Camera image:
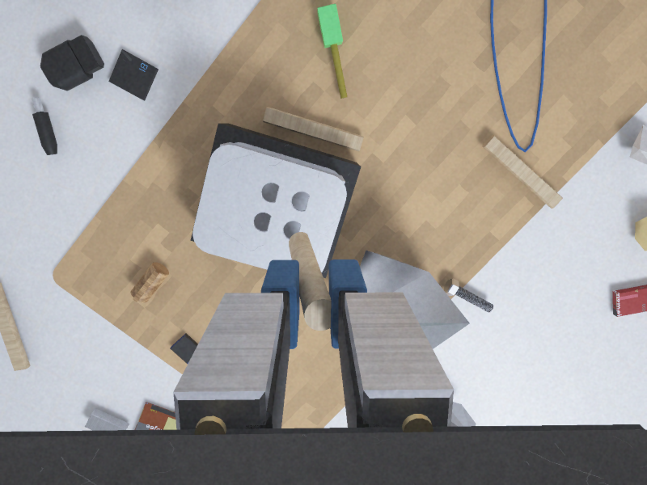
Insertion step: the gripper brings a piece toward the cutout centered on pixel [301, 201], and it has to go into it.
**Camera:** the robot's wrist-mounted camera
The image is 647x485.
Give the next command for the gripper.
Swing the piece's back end 7° to the left and 4° toward the top of the picture, pivoting on its tip. Roll it 17° clockwise, as seen from its back end. Shift the piece 1.2 mm to the left and 9.2 mm toward the top of the picture. Then guide it straight in.
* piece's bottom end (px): (300, 243)
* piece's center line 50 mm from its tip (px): (313, 285)
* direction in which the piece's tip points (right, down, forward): [-0.14, -0.32, 0.94]
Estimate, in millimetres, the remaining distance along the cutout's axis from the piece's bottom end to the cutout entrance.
Can't tell exactly when looking along the axis: roughly 58 to 87 mm. A look from the side would help.
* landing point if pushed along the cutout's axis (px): (303, 216)
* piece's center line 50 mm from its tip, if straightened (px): (296, 277)
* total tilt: 8°
